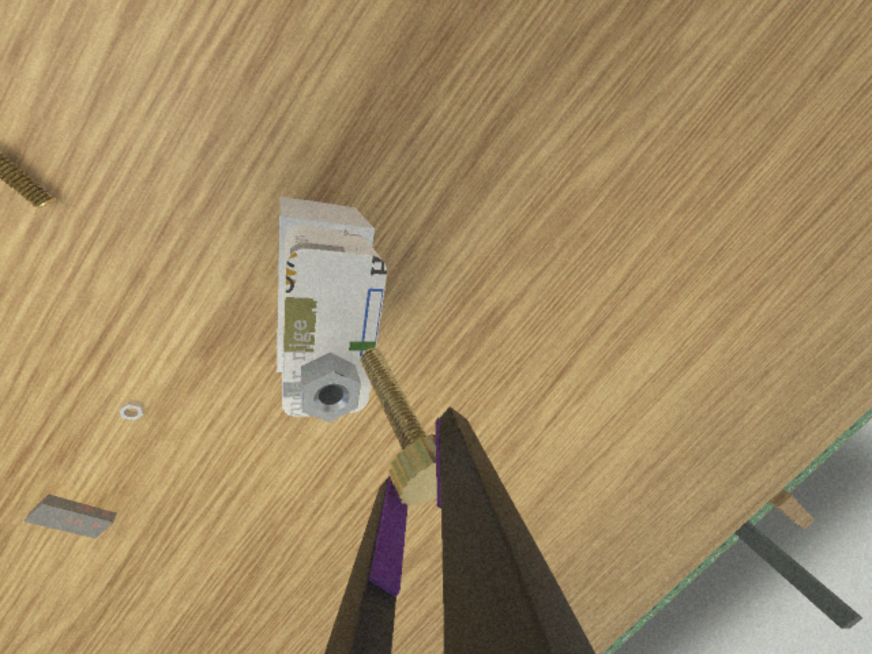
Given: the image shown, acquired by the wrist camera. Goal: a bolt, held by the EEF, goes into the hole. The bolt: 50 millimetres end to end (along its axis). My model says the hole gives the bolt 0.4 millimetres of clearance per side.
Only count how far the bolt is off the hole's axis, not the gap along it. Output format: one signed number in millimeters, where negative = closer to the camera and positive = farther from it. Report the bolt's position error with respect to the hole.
-14.5
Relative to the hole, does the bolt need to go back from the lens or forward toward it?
Back from the lens, 14.5 mm.
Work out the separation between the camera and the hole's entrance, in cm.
13.9 cm
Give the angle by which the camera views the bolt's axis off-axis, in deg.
46.1
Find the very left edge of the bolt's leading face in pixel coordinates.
(360, 360)
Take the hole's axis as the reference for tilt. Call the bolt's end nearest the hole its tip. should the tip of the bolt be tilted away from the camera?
yes
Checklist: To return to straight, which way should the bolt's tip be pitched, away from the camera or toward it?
The tip should be pitched 11.7° away from the camera.
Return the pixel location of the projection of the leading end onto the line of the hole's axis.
(332, 402)
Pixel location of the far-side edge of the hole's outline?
(334, 407)
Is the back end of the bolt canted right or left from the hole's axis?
Right
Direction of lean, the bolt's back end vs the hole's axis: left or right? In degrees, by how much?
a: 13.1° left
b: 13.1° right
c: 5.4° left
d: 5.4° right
d
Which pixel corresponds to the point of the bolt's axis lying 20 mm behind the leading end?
(392, 397)
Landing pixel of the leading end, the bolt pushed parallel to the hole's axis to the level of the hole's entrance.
(369, 352)
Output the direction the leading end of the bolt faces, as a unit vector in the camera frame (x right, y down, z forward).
[-0.45, -0.59, 0.67]
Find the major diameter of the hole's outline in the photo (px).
26
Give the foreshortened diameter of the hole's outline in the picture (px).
19
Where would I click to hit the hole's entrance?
(331, 398)
